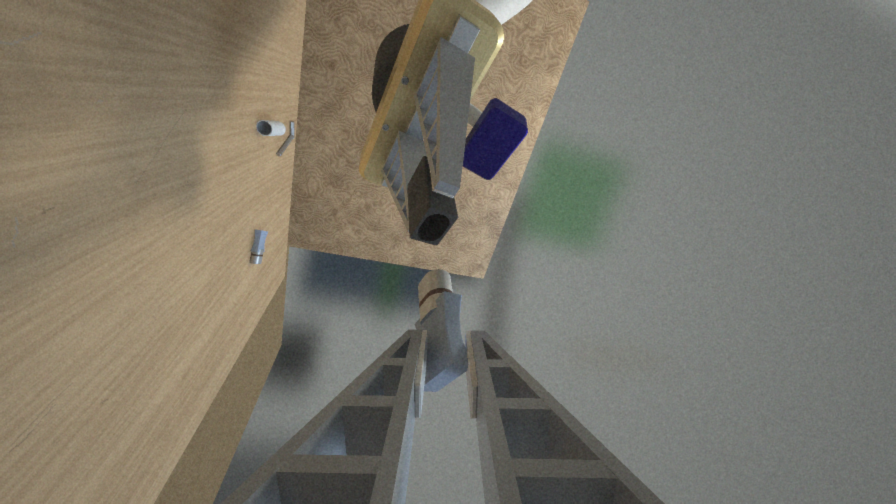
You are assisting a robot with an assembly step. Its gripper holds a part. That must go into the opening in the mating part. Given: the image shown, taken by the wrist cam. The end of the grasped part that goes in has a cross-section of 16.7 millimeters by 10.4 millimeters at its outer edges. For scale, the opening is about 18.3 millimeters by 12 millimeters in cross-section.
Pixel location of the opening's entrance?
(433, 228)

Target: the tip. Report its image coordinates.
(433, 280)

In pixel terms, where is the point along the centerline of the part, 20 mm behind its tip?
(438, 325)

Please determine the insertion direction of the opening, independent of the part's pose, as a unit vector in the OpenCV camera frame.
[-0.10, -0.76, 0.65]

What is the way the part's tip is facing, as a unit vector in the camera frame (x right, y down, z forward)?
[-0.11, -0.75, 0.65]

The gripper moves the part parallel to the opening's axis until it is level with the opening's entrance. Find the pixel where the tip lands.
(429, 233)

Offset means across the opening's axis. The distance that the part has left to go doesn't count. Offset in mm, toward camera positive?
-3.1 mm

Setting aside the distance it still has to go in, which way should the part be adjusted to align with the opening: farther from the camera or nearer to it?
Nearer

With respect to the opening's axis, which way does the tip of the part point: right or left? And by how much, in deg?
0°

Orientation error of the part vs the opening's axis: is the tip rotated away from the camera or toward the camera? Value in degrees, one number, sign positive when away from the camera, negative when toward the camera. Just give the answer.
0

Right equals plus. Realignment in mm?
2.2 mm

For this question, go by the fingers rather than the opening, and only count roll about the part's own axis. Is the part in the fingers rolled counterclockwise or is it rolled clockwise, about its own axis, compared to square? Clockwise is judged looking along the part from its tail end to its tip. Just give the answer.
Clockwise

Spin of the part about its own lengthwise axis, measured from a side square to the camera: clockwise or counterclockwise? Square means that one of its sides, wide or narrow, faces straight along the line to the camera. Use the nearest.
Clockwise
